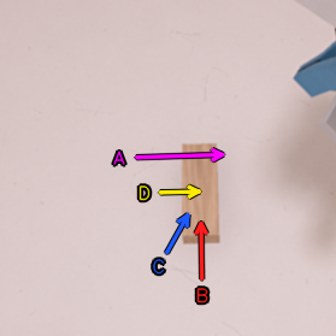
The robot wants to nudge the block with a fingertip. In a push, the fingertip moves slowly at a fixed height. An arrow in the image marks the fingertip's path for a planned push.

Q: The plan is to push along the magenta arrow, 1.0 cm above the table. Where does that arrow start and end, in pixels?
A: From (136, 157) to (222, 154)

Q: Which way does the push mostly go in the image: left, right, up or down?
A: right

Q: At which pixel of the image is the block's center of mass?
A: (200, 192)

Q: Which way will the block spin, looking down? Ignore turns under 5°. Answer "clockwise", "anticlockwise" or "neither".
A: clockwise
